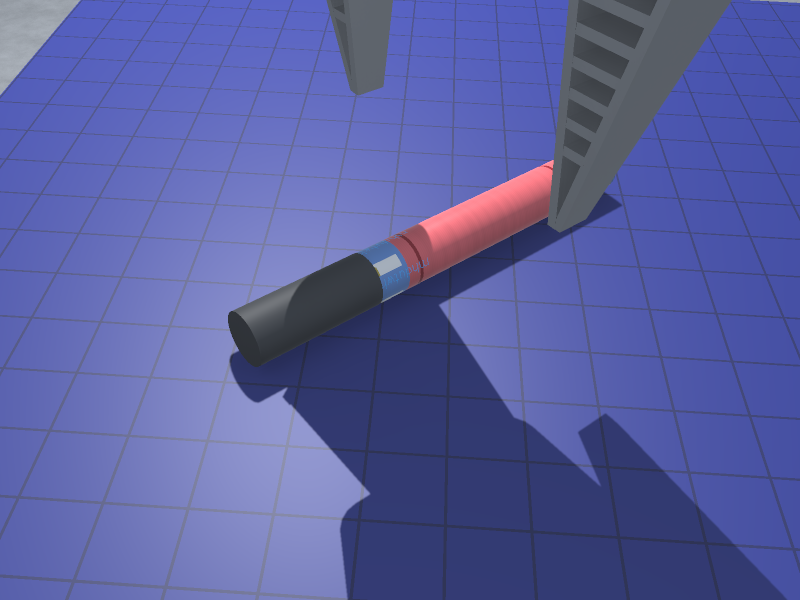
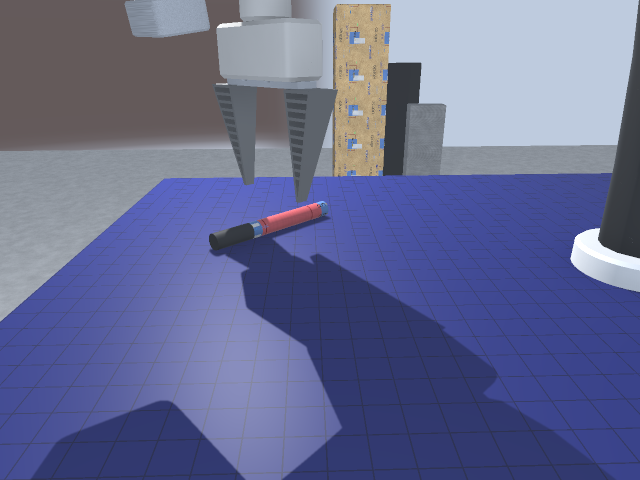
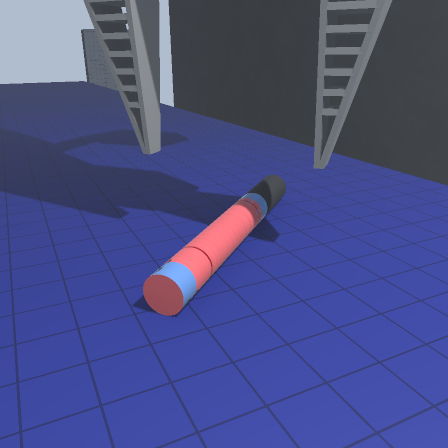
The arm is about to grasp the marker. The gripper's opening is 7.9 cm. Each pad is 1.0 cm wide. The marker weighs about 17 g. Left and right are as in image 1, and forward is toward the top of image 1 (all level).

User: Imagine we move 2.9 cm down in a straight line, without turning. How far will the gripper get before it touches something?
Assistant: All the way
